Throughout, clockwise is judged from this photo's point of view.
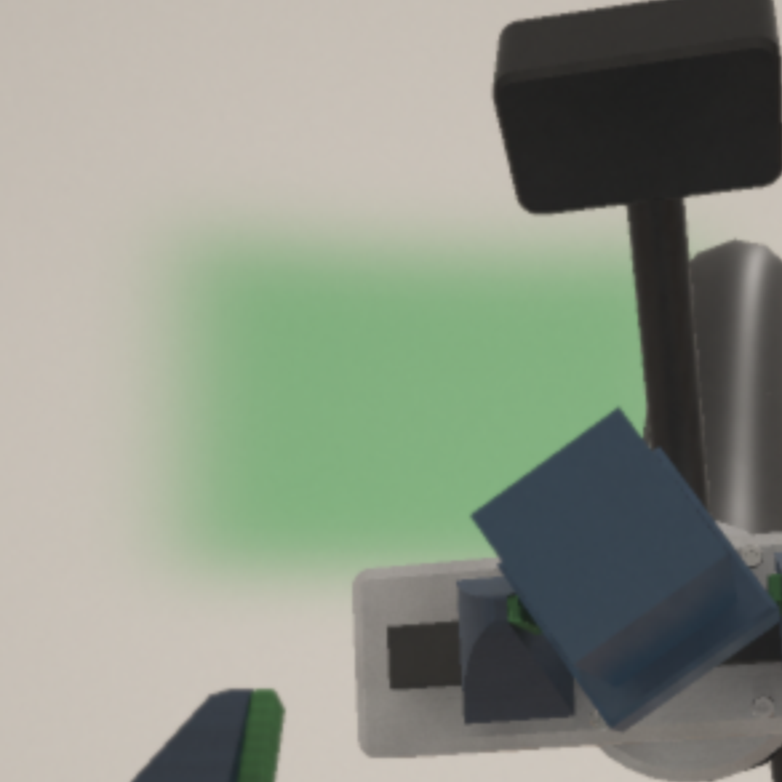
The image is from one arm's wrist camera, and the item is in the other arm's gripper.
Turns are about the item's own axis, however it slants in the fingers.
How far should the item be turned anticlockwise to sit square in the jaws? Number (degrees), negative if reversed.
-31
